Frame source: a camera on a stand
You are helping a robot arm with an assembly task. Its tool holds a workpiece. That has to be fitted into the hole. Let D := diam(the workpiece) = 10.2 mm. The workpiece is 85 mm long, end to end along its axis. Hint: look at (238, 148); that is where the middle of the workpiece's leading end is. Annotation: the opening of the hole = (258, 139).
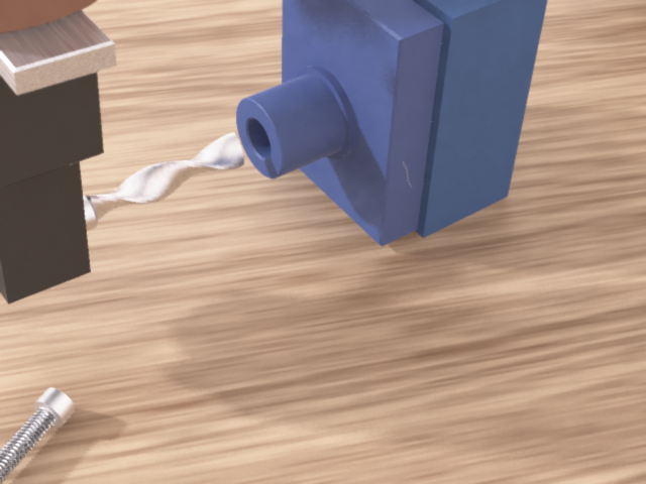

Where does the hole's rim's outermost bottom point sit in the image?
(266, 159)
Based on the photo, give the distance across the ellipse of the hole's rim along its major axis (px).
43 px
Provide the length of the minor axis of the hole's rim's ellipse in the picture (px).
18 px
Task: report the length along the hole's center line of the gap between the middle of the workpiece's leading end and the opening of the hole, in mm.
7 mm
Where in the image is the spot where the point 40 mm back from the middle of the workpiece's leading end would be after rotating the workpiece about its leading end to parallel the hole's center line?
(114, 199)
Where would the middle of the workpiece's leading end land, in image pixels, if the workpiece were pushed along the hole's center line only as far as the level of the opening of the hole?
(257, 141)
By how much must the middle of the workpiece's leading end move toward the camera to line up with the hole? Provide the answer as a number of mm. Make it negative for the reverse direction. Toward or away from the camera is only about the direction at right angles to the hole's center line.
1
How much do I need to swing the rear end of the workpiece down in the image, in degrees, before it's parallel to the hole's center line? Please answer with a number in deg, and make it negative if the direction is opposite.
-0.2
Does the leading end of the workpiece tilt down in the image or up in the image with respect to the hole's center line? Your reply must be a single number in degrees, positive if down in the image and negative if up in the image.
-0.2
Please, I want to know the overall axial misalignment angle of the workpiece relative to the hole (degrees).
1.2 deg
